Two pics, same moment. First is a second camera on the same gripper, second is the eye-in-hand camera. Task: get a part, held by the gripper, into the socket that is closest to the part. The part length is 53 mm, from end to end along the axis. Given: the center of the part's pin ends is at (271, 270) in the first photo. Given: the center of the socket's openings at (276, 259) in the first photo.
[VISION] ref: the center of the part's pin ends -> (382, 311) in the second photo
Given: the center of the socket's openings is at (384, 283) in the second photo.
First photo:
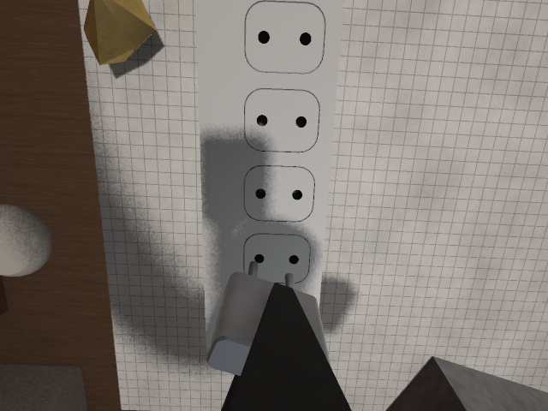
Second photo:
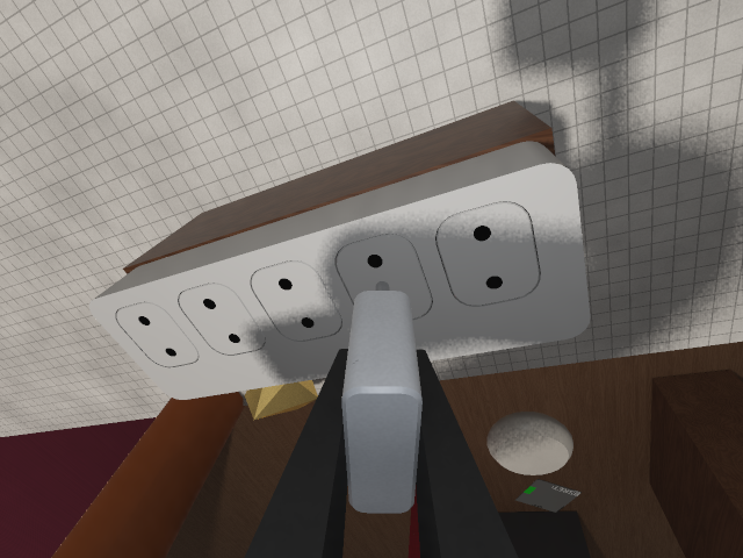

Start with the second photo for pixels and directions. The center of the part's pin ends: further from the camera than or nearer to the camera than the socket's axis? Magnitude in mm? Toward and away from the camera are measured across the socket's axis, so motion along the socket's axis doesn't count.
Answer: Further, 2.2 mm
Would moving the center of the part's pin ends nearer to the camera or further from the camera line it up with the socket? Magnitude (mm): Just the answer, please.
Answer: Nearer, 2.2 mm
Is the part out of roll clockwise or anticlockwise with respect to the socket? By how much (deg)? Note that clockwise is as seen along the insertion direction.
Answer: Clockwise, 20°
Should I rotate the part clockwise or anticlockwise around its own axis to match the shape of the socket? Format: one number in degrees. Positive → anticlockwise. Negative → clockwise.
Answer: 20
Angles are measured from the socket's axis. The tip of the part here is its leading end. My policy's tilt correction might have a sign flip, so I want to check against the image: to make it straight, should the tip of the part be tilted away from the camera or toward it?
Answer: The tip should be tilted toward the camera.
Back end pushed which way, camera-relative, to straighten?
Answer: Away from the camera.
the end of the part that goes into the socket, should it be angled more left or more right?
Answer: right
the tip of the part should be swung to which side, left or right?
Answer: right
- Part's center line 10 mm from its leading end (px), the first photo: (271, 282)
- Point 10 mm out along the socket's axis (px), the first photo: (276, 267)
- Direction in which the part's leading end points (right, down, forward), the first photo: [-0.01, -0.36, 0.93]
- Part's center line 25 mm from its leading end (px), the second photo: (382, 364)
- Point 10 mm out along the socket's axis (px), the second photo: (380, 300)
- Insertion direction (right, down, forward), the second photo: [0.15, -0.53, 0.83]
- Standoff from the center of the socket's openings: 12.8 mm
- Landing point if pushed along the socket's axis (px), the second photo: (386, 289)
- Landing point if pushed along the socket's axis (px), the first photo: (271, 259)
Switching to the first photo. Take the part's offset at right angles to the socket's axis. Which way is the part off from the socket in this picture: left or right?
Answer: left
